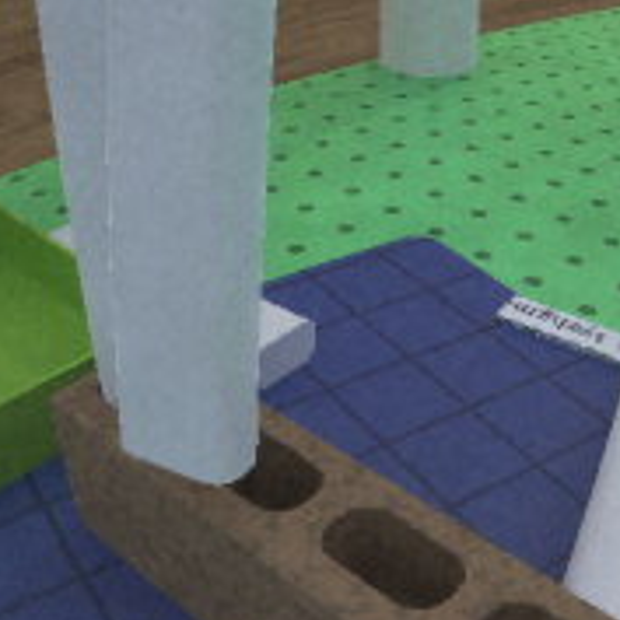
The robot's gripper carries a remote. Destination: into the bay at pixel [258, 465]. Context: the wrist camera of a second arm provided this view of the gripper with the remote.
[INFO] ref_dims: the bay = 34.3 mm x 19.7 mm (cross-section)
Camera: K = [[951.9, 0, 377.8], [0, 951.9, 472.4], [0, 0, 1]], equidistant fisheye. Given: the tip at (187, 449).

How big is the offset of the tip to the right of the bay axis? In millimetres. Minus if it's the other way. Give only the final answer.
-16

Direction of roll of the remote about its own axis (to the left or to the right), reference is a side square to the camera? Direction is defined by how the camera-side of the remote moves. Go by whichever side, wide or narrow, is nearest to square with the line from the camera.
left

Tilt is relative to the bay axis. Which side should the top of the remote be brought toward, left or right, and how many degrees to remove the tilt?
Left, 6°

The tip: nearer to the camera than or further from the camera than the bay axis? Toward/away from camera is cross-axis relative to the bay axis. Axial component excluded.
nearer

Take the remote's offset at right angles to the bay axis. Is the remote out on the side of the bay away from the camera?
No

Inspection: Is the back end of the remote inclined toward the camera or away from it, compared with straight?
The back end is inclined 5° away from the camera.

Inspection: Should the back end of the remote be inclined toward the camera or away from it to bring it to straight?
The back end should be inclined 5° toward the camera.

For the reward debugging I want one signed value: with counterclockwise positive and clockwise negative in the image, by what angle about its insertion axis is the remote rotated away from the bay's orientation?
17°

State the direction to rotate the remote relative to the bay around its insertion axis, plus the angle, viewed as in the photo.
clockwise, 17°
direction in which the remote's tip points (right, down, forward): [-0.09, 0.80, 0.59]
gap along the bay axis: 13 mm
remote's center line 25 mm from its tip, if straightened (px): (174, 360)
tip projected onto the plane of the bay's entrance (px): (194, 491)
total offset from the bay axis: 17 mm
